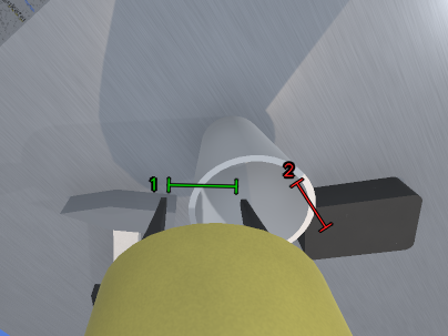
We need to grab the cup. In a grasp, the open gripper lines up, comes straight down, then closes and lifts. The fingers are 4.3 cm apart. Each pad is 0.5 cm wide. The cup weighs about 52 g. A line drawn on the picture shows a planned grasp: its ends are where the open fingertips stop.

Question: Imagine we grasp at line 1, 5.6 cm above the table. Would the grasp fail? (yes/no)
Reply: no
